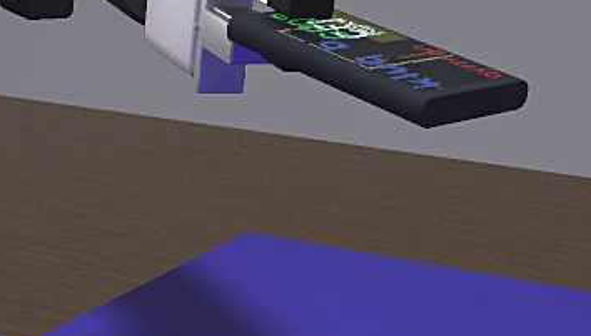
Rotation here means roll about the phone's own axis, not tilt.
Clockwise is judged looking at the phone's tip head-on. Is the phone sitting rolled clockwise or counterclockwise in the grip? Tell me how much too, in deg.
3.8° counterclockwise
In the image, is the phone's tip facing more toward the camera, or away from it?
Toward
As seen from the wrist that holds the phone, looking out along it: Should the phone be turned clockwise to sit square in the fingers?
No
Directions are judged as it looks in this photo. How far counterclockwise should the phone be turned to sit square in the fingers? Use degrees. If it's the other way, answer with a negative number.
-3.8
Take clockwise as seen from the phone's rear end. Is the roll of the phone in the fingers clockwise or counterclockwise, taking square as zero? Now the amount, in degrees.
3.8° clockwise
